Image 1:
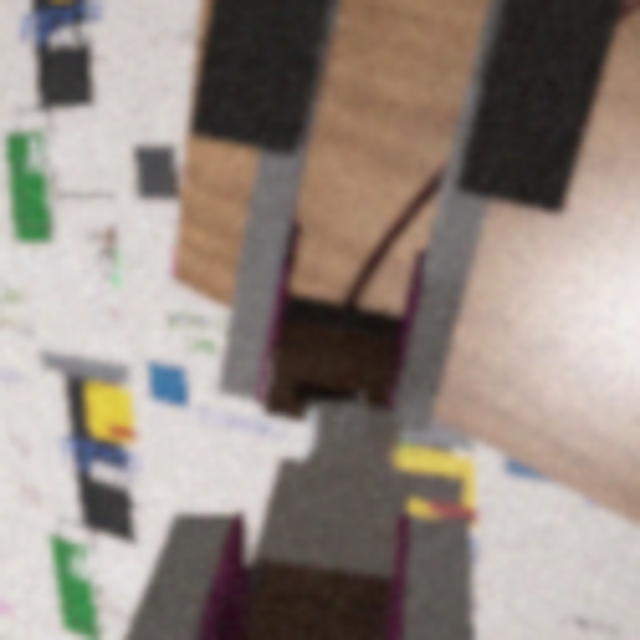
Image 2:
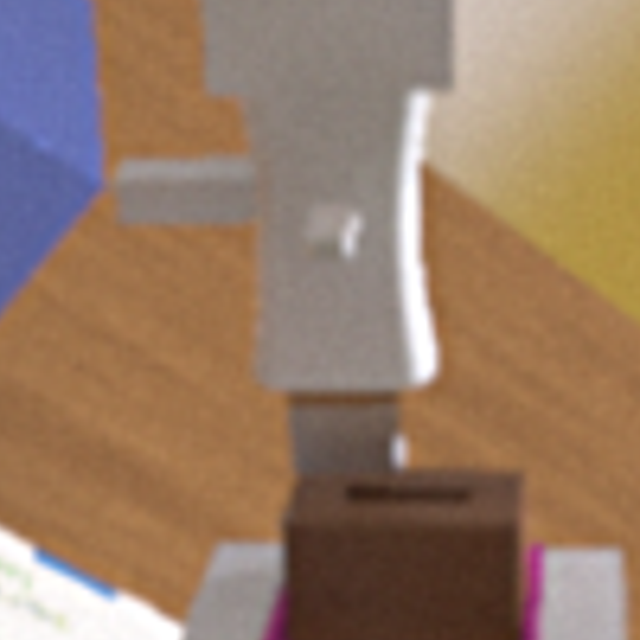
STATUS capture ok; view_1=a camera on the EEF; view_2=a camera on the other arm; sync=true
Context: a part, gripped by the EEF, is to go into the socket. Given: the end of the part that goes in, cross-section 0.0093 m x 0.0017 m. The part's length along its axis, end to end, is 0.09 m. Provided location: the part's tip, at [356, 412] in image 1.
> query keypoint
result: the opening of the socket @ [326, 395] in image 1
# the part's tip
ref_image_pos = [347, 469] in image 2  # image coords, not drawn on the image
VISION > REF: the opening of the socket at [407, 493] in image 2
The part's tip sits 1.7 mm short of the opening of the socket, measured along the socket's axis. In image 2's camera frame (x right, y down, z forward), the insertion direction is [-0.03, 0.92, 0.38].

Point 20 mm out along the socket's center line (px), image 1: [313, 460]
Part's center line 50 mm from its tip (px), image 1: [333, 543]
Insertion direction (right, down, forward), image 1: [-0.02, -0.54, 0.84]
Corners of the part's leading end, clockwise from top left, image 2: [296, 464], [399, 463], [399, 473], [294, 474]
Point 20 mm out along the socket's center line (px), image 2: [403, 263]
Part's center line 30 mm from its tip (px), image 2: [335, 136]
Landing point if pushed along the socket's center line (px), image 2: [348, 488]
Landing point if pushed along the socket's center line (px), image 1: [356, 407]
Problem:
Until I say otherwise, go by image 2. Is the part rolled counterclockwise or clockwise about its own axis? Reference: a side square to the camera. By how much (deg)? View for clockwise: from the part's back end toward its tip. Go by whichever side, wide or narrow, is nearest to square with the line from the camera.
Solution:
Unclear from this view: probably between 10 degrees clockwise and 17 degrees counterclockwise. I'd look again from closer, or from another side.
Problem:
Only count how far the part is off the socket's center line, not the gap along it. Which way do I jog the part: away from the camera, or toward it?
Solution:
toward
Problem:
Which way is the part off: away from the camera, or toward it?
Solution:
away
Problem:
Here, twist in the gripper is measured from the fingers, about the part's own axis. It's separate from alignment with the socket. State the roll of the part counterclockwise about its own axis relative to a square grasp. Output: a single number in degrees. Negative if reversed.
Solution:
-8
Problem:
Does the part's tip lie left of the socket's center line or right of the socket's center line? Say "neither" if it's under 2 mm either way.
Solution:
Left
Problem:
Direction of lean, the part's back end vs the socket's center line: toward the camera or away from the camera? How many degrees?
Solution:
Toward, 10 degrees
